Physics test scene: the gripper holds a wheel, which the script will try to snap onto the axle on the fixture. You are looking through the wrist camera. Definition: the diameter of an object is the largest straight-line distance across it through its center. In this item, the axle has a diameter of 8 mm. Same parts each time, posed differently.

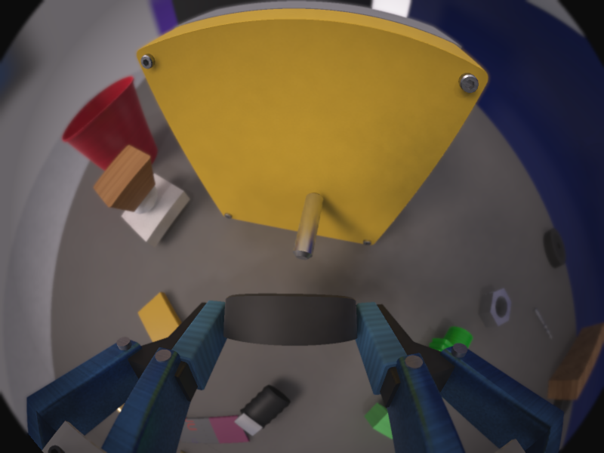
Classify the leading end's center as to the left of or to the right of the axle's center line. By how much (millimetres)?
0 mm

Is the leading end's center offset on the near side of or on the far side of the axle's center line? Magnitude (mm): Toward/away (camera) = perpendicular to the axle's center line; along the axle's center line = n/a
1 mm to the near side

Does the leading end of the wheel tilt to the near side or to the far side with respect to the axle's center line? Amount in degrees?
1.4° to the far side

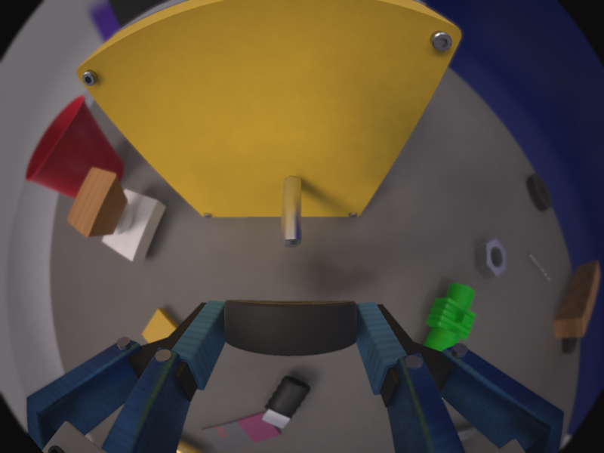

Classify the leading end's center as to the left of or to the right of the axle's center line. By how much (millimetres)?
0 mm

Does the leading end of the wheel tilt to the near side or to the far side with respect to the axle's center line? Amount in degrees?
0.3° to the near side

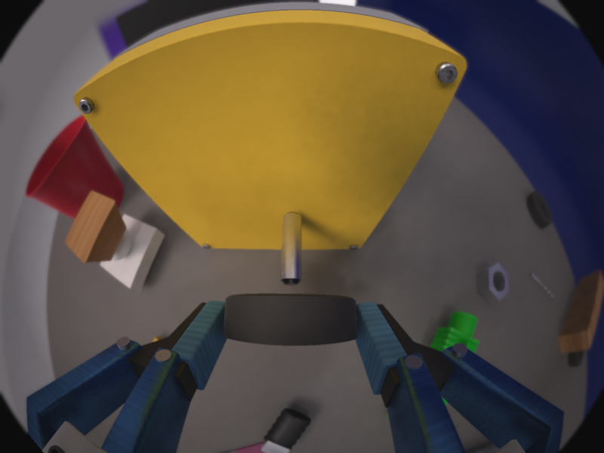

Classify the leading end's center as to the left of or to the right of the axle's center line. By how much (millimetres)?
0 mm

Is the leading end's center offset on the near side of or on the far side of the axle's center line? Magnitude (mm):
0 mm

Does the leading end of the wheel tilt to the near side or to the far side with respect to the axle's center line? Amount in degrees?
0.0°

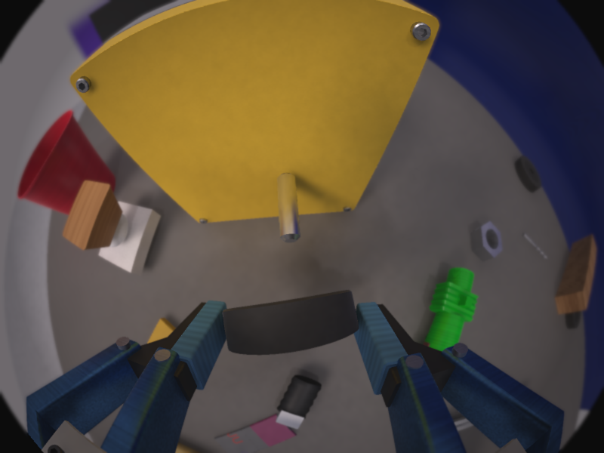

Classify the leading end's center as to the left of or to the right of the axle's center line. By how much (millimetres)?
3 mm left

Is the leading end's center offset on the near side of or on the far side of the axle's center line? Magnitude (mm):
1 mm to the far side

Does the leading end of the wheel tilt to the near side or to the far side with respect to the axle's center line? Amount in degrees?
1.2° to the far side

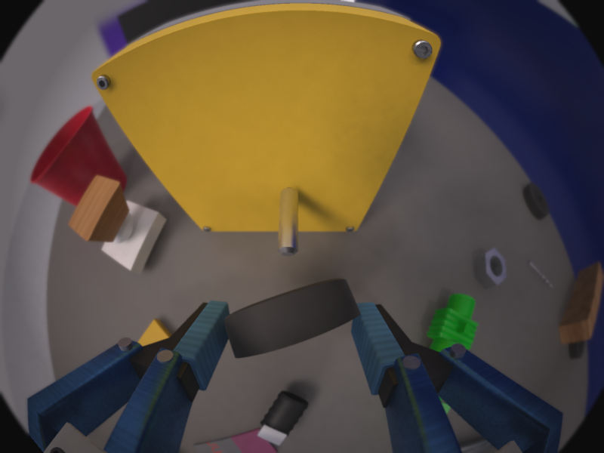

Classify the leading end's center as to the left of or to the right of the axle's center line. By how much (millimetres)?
0 mm

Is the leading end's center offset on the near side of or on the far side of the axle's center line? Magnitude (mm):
1 mm to the far side

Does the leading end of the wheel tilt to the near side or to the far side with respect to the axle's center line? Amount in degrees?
2.0° to the far side
